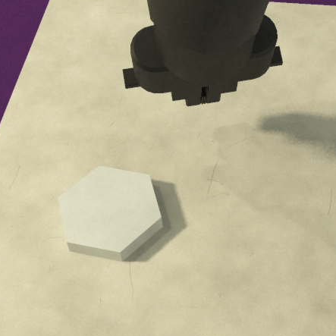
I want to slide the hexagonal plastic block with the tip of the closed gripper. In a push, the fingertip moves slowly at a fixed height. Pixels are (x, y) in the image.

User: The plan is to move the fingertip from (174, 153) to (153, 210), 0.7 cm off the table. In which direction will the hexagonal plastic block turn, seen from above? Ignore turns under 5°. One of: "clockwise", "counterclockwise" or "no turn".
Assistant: clockwise
